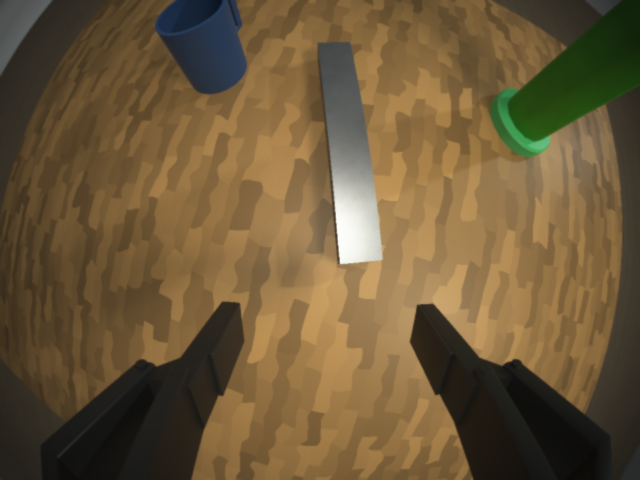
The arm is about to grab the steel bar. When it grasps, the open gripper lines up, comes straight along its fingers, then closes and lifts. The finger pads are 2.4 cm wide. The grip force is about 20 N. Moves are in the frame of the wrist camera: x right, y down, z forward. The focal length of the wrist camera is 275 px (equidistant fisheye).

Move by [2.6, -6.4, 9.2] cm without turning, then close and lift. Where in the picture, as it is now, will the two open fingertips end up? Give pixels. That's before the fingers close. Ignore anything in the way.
[303, 213] and [407, 216]

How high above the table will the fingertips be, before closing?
2.2 cm

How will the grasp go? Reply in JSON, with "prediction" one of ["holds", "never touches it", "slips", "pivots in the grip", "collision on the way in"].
{"prediction": "pivots in the grip"}

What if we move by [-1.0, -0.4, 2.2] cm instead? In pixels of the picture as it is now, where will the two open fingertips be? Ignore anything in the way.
[236, 304] and [386, 308]

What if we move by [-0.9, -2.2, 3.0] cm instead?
[240, 273] and [384, 276]
